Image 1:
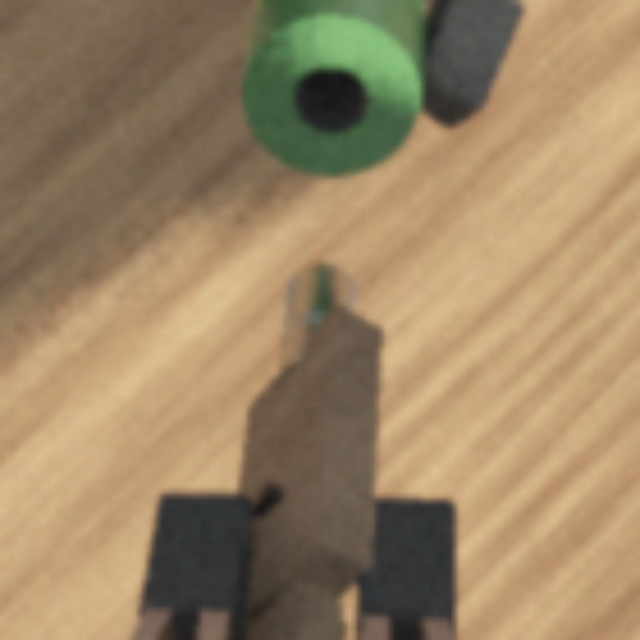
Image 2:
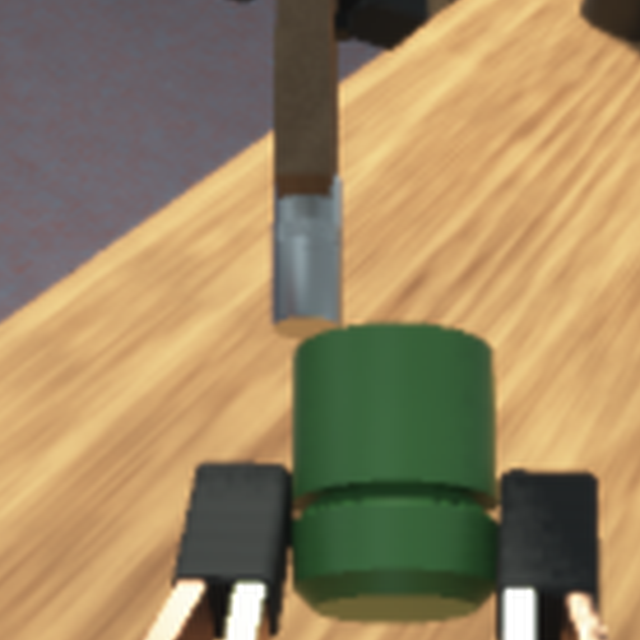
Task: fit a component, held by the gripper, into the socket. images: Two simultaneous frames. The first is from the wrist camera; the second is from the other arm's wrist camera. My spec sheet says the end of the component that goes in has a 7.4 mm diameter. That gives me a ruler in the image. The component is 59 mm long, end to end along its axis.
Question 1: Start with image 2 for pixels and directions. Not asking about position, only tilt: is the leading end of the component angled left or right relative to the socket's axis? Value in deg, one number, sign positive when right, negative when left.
0
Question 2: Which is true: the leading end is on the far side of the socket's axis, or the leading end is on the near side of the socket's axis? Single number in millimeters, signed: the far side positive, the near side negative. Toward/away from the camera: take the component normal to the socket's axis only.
15.8
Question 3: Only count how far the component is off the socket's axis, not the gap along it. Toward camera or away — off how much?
15.8 mm away from the camera.
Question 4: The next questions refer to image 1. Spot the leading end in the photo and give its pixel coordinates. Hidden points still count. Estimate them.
[321, 288]
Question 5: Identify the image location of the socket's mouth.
[331, 100]
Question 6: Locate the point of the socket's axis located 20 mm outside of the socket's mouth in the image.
[319, 212]
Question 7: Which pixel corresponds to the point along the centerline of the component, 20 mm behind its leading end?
[310, 411]
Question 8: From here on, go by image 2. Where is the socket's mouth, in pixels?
[393, 356]
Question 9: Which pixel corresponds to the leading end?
[306, 328]
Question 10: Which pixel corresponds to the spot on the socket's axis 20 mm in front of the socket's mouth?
[392, 159]
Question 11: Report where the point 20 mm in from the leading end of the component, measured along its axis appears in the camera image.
[308, 151]
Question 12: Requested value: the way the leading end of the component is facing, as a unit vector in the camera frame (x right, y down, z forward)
[0.01, 0.97, -0.23]
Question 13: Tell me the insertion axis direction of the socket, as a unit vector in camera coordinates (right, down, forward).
[0.01, 0.97, -0.23]
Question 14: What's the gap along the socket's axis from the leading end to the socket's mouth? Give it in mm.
8.5 mm
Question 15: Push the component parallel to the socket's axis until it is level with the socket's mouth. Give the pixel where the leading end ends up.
[306, 406]
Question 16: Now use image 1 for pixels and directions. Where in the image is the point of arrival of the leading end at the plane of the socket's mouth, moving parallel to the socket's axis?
[325, 242]
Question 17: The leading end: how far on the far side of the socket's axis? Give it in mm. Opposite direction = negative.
17.9
